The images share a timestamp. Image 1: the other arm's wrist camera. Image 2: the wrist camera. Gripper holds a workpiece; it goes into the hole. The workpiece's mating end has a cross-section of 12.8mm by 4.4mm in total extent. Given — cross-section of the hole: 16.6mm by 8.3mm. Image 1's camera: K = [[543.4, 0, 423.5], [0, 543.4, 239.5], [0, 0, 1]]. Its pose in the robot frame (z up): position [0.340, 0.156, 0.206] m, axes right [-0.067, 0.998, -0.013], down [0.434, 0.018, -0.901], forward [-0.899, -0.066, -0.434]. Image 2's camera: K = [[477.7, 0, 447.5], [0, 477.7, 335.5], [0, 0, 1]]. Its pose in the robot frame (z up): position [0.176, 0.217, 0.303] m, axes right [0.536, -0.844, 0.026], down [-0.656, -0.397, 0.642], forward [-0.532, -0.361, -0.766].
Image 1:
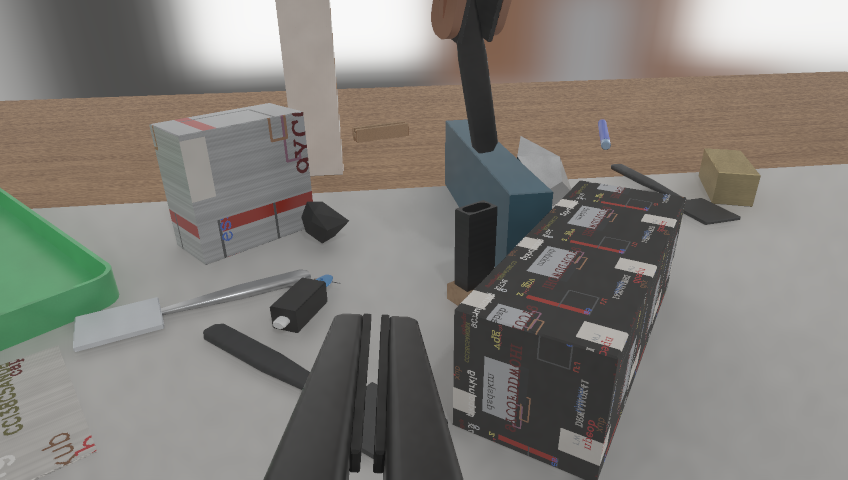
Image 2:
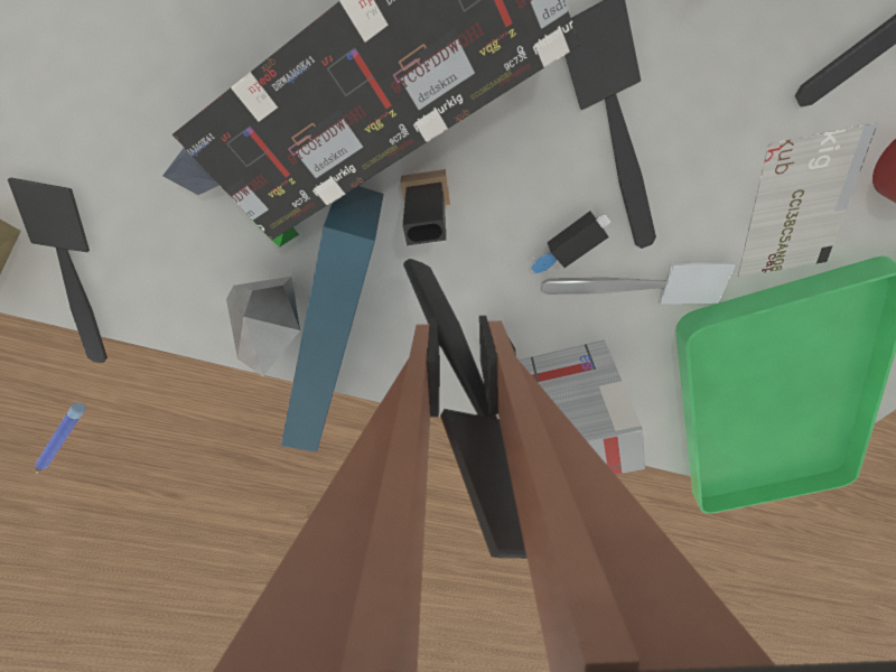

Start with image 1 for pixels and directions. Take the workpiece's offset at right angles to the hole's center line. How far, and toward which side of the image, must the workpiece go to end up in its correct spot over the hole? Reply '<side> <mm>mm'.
left 4mm
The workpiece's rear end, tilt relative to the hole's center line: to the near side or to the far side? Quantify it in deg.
near side, 11°
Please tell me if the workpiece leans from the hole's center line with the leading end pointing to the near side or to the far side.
far side
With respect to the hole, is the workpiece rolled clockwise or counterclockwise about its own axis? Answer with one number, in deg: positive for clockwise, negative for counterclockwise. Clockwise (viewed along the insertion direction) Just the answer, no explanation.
36
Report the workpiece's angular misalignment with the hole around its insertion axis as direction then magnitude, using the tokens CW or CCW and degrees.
CW 36
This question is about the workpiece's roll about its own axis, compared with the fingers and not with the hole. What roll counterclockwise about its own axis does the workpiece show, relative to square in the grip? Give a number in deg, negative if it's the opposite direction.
-30
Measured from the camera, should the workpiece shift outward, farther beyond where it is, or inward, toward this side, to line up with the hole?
Inward
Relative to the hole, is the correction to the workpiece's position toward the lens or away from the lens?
Toward the lens
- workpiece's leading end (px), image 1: [485, 151]
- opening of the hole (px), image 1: [476, 207]
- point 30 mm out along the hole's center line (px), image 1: [478, 150]
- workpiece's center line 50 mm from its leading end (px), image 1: [471, 49]
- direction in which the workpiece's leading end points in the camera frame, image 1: [0.19, 0.80, 0.57]
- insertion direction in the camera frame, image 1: [0.01, 0.90, 0.43]
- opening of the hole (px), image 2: [424, 232]
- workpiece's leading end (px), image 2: [415, 263]
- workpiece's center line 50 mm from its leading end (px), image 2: [446, 329]
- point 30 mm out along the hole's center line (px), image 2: [423, 266]
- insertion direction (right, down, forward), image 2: [-0.03, -0.64, 0.77]
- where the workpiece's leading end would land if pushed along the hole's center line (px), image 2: [417, 230]
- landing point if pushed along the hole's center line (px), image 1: [483, 207]
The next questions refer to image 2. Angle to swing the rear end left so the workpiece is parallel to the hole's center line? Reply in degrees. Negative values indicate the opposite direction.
14
